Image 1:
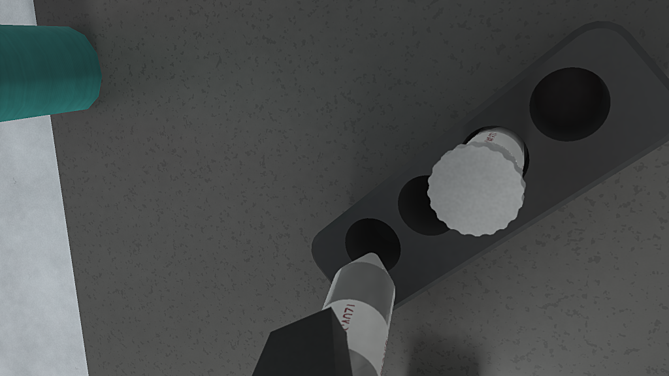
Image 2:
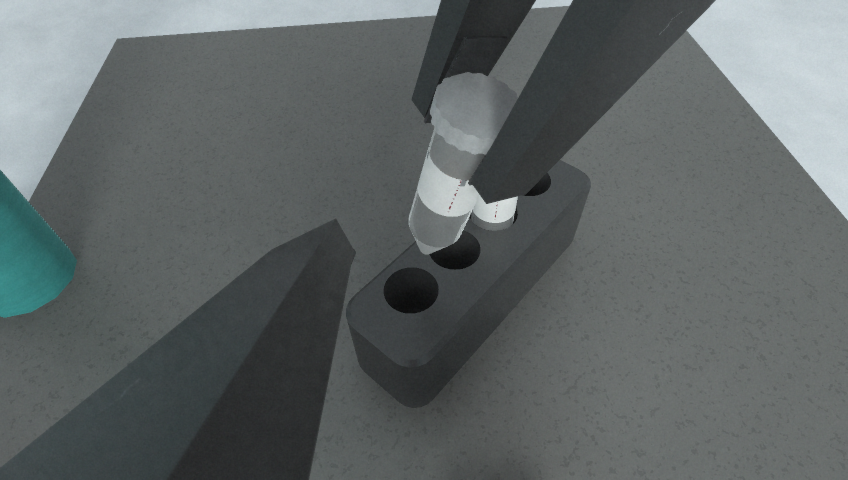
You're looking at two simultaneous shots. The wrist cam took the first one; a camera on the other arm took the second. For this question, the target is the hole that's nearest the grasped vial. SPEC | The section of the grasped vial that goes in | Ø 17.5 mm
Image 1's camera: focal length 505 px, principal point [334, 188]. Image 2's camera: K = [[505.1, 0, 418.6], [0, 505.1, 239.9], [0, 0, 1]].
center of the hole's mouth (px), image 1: [372, 246]
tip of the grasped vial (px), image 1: [372, 258]
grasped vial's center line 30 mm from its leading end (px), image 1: [354, 321]
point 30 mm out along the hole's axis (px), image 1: [338, 282]
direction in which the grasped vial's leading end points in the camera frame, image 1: [0.21, -0.40, 0.89]
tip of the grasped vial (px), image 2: [426, 249]
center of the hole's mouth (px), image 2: [411, 289]
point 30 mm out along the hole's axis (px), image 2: [407, 237]
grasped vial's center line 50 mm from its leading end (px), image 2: [462, 151]
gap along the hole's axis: 18.2 mm
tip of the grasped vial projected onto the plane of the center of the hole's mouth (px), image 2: [426, 279]
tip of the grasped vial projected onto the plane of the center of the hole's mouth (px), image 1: [390, 238]

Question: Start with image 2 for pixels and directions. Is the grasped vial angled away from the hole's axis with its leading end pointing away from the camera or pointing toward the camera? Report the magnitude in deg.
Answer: away, 8°

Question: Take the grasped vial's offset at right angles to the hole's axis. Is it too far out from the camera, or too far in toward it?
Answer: Too far out from the camera, 4.2 mm.

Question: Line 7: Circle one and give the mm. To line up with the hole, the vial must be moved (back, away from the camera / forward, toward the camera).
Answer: Forward, toward the camera, 4.2 mm

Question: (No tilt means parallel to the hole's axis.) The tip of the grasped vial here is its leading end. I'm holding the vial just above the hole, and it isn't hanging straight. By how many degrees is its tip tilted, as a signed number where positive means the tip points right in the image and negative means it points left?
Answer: -11°

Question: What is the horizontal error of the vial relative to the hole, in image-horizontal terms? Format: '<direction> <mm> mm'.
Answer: right 5.9 mm

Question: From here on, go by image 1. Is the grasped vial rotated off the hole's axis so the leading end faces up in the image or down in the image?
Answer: up
